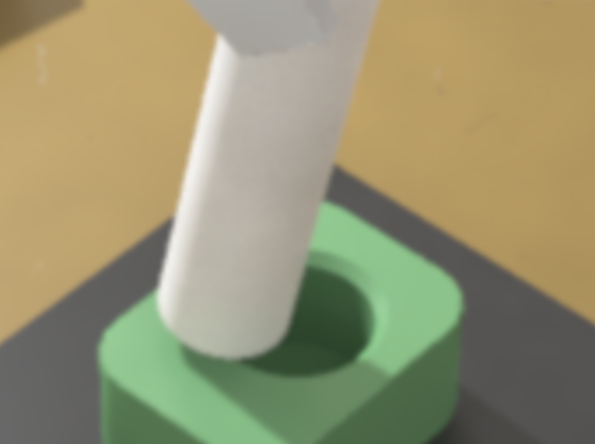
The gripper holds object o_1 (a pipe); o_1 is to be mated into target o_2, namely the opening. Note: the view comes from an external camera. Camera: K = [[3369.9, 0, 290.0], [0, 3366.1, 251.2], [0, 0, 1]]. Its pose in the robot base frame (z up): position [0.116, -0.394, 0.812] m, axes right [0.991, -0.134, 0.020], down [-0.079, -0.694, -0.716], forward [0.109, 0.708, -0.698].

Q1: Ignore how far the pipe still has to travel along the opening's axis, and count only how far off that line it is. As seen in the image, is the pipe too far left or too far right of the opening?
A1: Too far left
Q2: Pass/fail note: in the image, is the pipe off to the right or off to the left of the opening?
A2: Off to the left
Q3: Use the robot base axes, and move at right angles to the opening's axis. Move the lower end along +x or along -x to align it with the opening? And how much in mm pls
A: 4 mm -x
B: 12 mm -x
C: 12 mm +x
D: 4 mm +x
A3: C
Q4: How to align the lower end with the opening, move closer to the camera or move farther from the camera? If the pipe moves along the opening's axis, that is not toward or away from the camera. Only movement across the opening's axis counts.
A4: farther
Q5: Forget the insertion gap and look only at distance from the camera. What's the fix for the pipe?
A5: Move it away from the camera.
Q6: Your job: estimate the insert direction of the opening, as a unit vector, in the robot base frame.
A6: [0.00, 0.00, -1.00]
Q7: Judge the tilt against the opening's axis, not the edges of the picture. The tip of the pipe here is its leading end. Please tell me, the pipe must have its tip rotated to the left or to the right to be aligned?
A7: To the right.
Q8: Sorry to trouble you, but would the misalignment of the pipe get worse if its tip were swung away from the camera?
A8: Yes
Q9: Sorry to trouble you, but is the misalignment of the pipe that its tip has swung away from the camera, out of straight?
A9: Yes
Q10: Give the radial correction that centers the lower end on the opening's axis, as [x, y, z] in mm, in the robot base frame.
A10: [12.3, 1.0, 0.0]
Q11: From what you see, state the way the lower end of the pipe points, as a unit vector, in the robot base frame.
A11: [-0.16, 0.07, -0.99]
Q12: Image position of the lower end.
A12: (223, 307)
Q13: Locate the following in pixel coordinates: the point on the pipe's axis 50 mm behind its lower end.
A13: (279, 93)
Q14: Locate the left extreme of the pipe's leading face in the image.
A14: (158, 298)
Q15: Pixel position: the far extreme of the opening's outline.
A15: (297, 256)
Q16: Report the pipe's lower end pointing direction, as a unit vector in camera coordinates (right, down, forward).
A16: [-0.18, 0.67, 0.72]
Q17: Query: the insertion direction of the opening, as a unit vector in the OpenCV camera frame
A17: [-0.02, 0.72, 0.70]
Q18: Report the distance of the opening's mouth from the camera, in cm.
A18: 55.7 cm
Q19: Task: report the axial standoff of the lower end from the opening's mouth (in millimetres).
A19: 4 mm
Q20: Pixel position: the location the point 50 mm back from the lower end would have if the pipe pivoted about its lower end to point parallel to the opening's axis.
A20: (225, 78)
